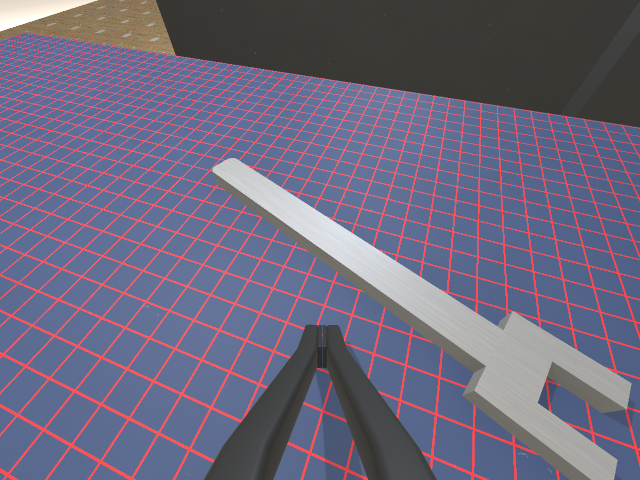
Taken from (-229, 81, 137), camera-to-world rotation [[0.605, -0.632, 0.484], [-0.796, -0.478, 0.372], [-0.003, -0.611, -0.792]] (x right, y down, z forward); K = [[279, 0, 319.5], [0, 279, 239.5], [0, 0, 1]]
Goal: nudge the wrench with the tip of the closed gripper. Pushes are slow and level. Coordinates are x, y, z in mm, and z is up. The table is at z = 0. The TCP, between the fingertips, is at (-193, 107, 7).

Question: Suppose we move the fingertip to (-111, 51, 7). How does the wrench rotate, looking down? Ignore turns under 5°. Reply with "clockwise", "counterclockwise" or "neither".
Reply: counterclockwise

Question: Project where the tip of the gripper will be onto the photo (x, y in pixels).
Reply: (499, 276)

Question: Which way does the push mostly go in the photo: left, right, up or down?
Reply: right

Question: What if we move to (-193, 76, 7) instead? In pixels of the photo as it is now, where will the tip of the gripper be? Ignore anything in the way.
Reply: (381, 379)

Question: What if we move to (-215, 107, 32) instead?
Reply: (285, 359)

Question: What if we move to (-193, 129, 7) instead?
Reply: (287, 308)
